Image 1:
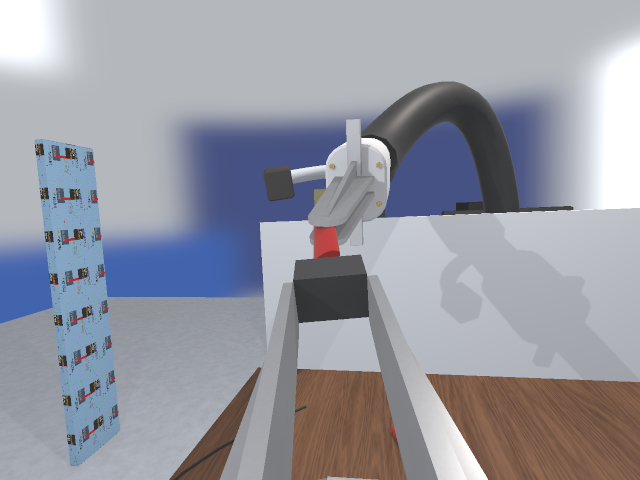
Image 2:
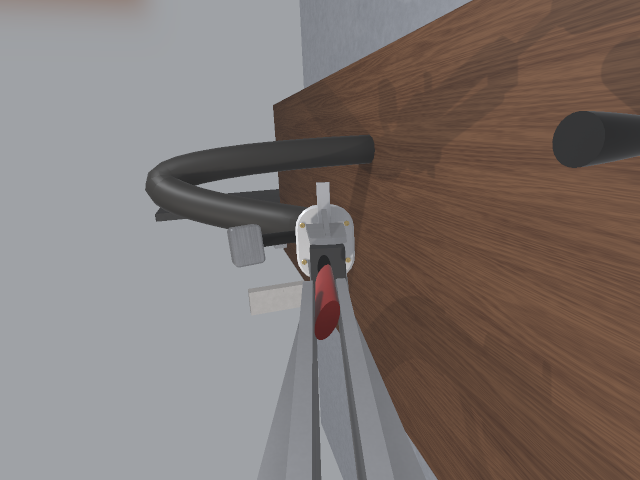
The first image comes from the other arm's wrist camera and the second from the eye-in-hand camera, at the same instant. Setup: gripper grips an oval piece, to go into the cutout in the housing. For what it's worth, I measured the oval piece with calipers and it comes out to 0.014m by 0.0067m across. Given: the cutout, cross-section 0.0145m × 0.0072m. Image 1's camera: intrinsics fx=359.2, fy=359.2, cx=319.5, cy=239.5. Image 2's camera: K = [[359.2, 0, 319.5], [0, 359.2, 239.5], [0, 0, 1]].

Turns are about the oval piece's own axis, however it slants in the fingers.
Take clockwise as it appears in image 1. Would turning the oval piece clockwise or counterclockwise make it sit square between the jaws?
clockwise
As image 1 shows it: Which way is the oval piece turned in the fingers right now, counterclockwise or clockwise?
counterclockwise
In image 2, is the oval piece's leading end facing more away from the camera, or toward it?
away
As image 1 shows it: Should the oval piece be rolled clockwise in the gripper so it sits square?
yes
